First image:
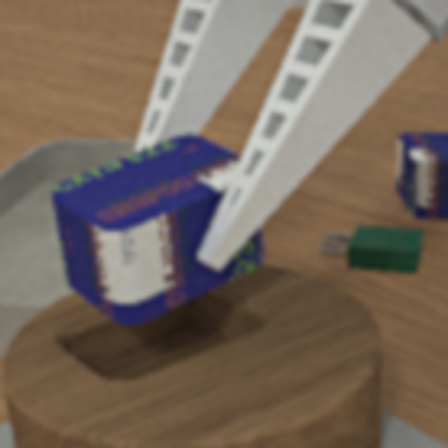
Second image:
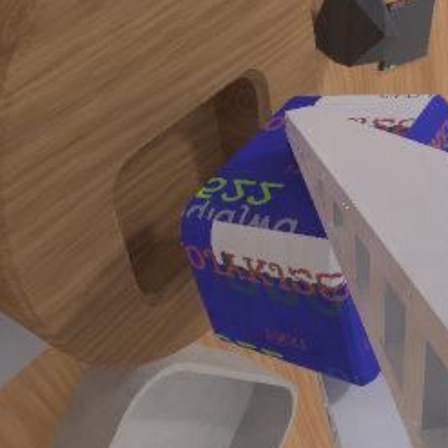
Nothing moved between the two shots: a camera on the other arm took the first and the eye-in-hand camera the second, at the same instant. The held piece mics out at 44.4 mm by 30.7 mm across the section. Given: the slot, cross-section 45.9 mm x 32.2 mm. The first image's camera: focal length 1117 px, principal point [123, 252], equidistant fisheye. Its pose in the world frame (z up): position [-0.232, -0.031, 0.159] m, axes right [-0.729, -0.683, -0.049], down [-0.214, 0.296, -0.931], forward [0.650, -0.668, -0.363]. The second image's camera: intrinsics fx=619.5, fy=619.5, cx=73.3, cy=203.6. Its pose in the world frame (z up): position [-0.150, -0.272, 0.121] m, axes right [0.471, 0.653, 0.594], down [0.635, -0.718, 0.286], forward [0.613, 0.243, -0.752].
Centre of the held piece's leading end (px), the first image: [165, 271]
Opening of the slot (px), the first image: [163, 327]
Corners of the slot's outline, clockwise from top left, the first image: [53, 334], [201, 280], [273, 319], [118, 382]
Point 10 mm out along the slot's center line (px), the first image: [159, 292]
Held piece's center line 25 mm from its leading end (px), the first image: [155, 183]
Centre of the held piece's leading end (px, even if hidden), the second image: [259, 214]
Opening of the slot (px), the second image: [206, 186]
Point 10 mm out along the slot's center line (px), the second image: [247, 198]
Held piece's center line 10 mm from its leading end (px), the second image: [308, 221]
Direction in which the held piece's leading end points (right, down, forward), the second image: [-0.67, -0.12, 0.74]
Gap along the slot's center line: 15 mm
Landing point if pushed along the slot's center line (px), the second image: [198, 196]
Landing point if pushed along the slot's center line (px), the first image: [171, 323]

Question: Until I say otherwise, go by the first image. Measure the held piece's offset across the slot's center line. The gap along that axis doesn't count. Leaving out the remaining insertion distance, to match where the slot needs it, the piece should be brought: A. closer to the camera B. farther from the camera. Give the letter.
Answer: A

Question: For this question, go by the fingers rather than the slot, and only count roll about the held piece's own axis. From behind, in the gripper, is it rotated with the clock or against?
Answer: against

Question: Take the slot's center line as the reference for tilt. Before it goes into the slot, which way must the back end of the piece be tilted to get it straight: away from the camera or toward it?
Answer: The back end must be tilted 7.6° away from the camera.

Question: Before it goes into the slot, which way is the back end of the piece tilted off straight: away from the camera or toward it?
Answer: The back end is tilted 7.6° toward the camera.

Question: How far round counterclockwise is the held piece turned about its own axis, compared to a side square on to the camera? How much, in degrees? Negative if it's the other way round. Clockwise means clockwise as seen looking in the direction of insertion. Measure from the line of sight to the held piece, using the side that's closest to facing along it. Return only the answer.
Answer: 31.9
